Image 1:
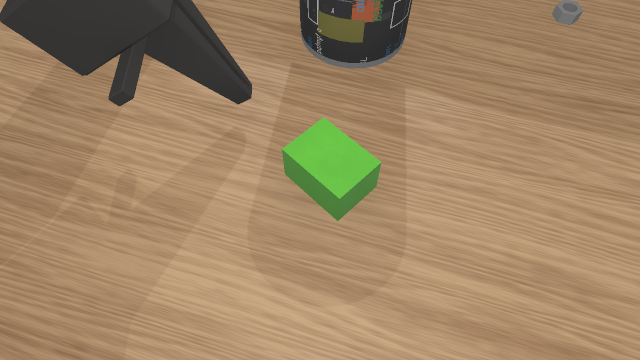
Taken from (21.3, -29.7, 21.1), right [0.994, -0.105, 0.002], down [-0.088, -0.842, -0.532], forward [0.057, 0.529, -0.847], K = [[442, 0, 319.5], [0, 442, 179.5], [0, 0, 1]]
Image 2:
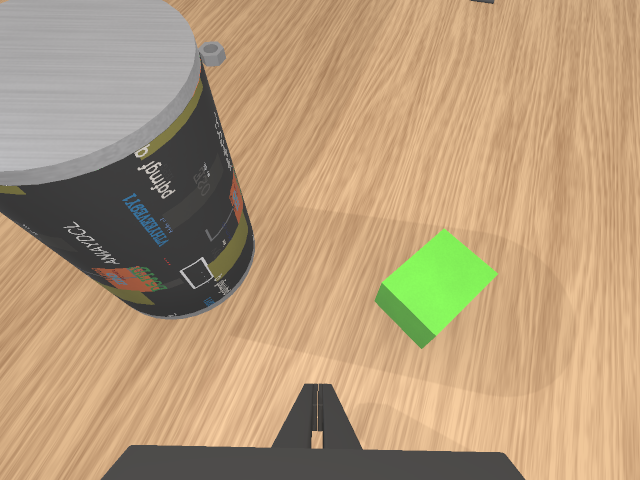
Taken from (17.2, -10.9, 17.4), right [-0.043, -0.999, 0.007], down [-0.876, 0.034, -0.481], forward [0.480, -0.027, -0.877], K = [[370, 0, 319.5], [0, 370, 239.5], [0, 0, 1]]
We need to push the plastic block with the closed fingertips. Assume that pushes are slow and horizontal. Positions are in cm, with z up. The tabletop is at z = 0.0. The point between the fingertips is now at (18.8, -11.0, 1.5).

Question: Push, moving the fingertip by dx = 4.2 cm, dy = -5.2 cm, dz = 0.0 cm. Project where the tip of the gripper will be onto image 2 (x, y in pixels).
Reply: (428, 291)

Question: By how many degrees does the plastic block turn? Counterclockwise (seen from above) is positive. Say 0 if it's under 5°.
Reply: 0

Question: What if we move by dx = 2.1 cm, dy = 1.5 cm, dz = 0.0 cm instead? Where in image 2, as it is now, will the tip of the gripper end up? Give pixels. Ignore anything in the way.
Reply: (280, 342)

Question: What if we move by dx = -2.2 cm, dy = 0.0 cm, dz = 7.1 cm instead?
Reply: (323, 475)
